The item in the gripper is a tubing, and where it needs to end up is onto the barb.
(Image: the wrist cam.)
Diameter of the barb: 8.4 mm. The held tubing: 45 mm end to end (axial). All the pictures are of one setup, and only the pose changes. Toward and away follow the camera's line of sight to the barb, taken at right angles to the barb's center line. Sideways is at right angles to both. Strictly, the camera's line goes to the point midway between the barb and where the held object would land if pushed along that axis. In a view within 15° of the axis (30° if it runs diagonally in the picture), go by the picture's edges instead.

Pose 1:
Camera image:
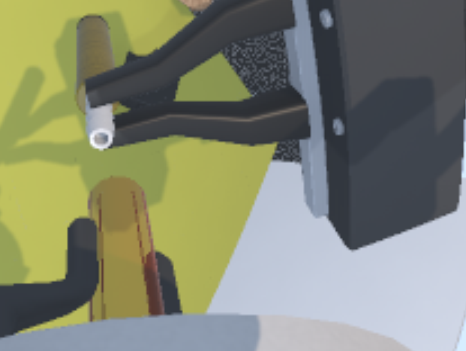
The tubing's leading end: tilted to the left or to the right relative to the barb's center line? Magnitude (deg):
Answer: 0°
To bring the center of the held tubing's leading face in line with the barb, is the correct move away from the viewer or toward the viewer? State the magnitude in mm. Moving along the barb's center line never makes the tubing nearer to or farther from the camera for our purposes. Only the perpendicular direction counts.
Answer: 1.9 mm toward
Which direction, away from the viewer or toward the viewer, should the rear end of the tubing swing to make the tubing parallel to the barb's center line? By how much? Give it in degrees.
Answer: 0°
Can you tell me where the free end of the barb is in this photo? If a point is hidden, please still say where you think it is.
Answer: (101, 139)
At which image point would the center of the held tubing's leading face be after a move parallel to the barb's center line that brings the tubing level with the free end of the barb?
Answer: (111, 144)

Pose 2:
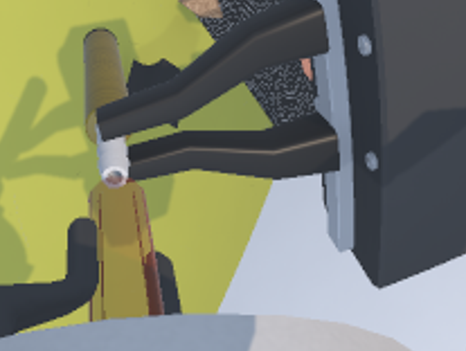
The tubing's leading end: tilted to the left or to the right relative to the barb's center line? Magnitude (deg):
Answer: 0°
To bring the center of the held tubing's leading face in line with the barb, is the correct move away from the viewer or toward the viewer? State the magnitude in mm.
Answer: 0.0 mm
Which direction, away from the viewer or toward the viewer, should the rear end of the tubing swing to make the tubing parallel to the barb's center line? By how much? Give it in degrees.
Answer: 0°
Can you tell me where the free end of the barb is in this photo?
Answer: (114, 177)
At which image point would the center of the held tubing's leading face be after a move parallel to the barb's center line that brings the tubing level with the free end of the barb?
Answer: (114, 177)

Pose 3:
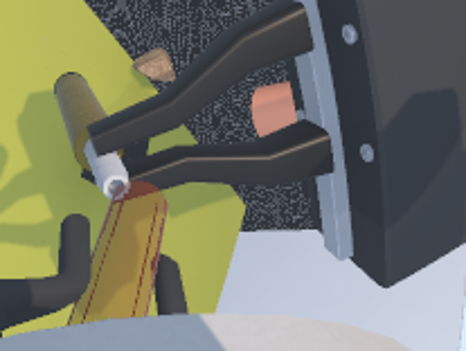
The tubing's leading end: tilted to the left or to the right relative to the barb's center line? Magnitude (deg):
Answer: 22° right
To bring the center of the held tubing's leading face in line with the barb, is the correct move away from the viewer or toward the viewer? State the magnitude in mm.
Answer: 4.7 mm toward
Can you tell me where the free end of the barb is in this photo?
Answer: (116, 187)
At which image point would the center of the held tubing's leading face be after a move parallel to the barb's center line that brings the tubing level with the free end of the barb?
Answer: (135, 197)

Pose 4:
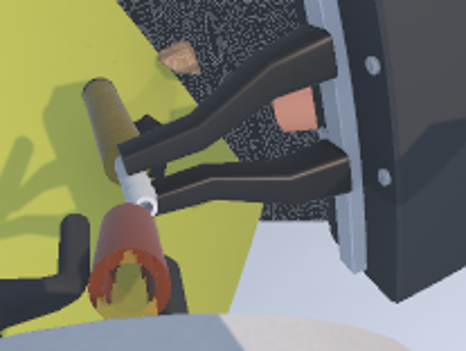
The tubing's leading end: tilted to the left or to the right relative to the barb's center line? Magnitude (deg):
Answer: 2° right
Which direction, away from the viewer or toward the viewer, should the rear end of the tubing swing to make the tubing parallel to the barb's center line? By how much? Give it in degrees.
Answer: 19° away
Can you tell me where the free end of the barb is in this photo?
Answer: (145, 208)
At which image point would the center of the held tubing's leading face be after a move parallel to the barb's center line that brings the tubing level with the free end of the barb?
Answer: (123, 214)

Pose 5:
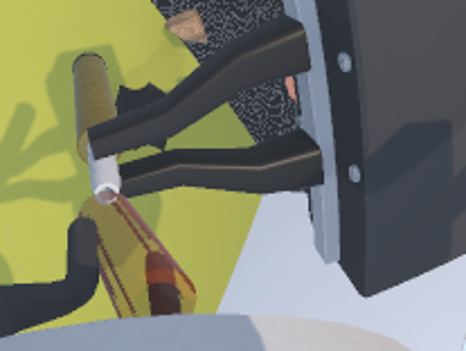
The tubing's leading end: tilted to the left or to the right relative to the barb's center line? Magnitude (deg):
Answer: 9° left
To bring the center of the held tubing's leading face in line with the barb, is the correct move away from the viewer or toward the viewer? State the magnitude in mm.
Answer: 1.6 mm away
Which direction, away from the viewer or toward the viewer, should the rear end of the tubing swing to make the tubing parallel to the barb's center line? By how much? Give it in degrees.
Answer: 12° away
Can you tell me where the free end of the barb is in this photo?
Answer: (107, 193)
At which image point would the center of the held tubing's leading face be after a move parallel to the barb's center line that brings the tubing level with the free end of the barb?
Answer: (102, 189)
